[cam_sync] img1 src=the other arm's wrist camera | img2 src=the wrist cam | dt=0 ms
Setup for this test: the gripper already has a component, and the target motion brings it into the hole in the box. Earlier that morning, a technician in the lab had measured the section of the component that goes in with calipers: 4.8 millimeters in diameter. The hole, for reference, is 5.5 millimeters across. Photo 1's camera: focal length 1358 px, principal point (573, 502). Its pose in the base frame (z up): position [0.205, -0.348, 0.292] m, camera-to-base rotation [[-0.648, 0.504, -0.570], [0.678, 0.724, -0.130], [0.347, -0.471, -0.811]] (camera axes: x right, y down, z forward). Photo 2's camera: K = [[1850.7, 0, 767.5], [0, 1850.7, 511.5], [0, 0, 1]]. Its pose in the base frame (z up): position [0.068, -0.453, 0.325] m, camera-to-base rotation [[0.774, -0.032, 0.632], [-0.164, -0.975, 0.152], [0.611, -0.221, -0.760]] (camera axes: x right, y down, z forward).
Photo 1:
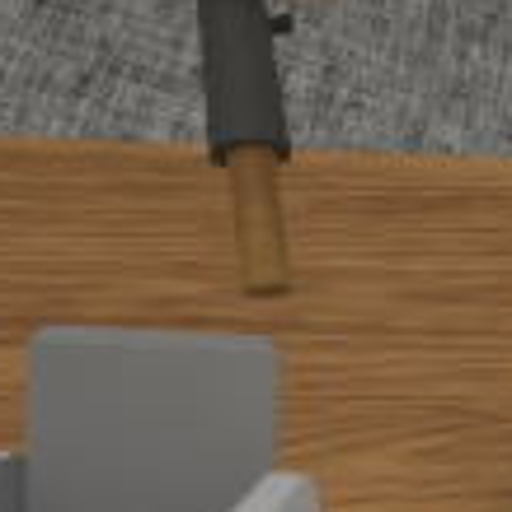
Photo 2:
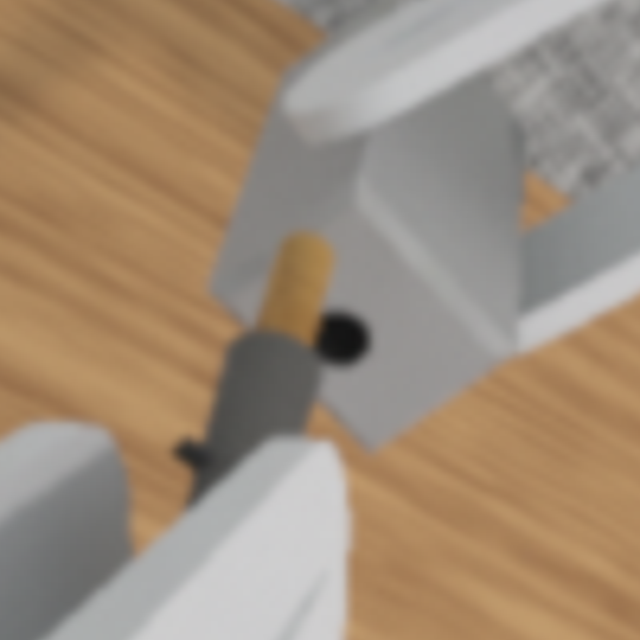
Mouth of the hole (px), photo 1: (173, 331)
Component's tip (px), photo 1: (268, 291)
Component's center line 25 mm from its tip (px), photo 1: (237, 49)
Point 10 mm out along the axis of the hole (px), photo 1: (175, 230)
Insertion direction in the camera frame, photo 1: [-0.05, 0.99, 0.11]
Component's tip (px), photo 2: (308, 251)
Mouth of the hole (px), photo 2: (338, 339)
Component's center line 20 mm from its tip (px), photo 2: (258, 418)
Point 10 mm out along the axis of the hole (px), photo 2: (327, 392)
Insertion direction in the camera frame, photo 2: [-0.10, -0.54, 0.84]
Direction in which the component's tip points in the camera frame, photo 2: [0.03, -0.75, 0.66]
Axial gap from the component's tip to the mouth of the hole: 4.3 mm
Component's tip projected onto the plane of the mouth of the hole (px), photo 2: (313, 231)
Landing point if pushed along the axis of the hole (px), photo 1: (267, 336)
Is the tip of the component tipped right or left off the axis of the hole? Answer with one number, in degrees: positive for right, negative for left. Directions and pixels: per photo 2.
1.7
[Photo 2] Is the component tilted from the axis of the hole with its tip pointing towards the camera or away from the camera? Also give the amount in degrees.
Towards, 17.2°
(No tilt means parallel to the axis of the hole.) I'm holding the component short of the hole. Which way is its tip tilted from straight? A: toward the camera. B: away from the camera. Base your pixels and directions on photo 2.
A
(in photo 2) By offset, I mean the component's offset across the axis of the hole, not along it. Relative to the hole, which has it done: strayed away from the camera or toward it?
toward
